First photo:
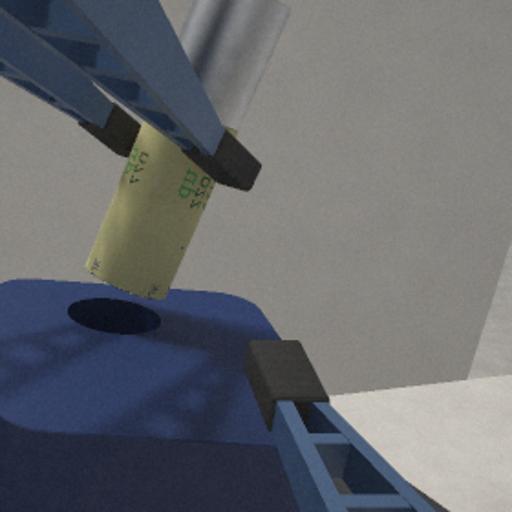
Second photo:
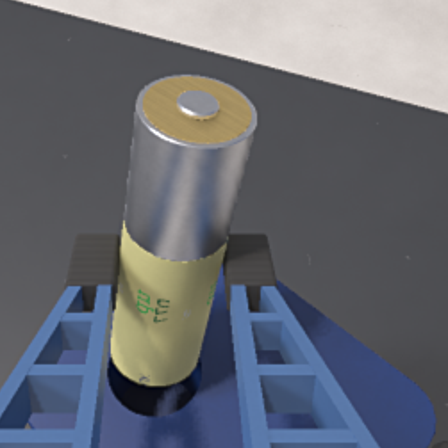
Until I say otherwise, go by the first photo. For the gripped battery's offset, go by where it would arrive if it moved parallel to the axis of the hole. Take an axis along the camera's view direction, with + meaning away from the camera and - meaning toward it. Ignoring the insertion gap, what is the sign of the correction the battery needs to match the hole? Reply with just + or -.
-

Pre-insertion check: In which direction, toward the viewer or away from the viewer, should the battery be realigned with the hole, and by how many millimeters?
Toward the viewer, 1.7 mm

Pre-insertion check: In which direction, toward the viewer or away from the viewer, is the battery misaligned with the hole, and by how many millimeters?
Away from the viewer, 1.7 mm

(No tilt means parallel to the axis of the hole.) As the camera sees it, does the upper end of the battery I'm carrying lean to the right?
Yes

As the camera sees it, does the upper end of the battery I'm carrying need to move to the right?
No

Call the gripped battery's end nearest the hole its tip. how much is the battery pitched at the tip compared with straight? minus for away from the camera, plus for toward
+7.4°

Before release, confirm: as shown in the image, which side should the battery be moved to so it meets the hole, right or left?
Left
